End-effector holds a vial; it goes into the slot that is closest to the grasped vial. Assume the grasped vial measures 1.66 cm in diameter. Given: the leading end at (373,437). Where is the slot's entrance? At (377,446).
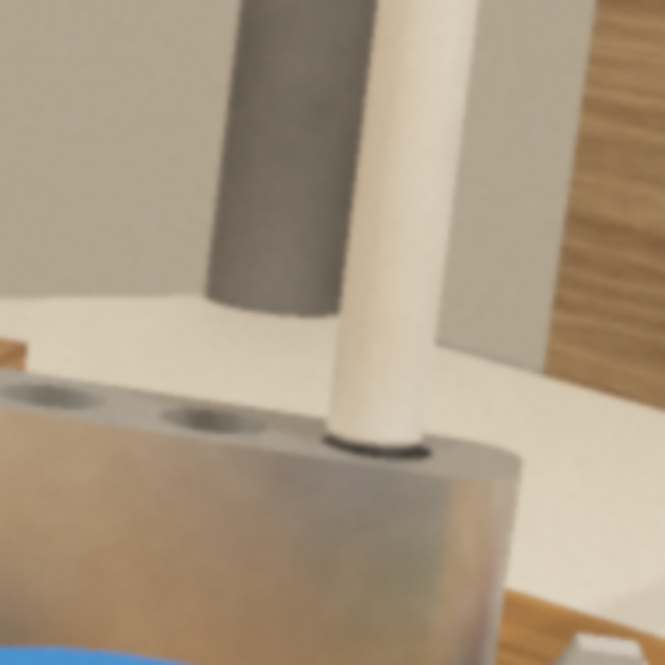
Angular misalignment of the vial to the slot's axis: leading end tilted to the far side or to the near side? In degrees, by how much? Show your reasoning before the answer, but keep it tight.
If it were straight, the vial would be seen about 78° from end-on
It's seen about 78° from end-on
Its upper end leans 78 - 78 = 0°
So: 0°
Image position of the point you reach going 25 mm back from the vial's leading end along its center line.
(391,294)
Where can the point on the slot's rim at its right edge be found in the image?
(432,454)
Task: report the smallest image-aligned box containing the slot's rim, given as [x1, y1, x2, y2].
[321, 433, 432, 460]
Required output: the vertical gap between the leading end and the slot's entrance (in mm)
1.4 mm
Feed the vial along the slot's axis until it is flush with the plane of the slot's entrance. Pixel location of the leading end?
(372,445)
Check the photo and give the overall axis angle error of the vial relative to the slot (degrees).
0°
